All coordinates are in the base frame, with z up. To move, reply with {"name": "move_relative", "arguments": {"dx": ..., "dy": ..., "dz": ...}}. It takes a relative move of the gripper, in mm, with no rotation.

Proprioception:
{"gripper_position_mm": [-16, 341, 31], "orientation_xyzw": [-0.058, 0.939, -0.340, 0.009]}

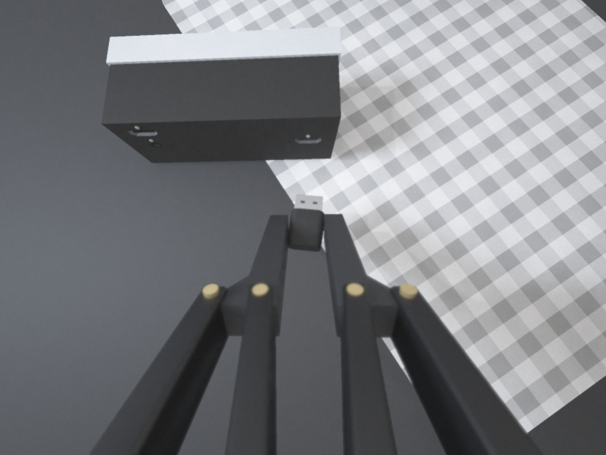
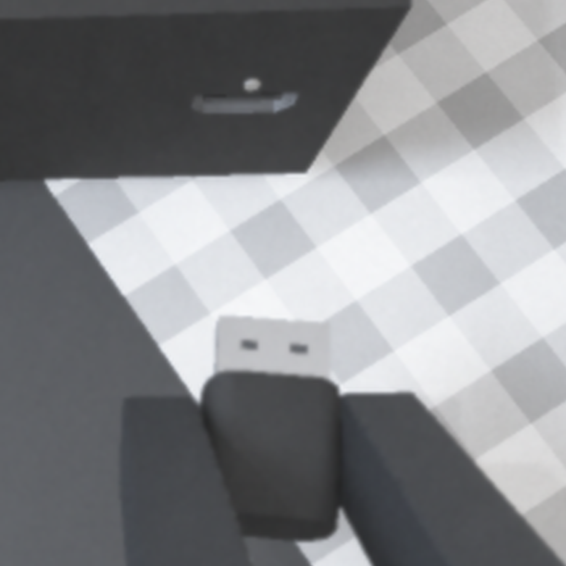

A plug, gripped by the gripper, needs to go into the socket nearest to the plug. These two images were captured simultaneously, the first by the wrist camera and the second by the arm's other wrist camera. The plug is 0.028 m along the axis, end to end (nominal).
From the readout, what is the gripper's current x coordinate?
-16
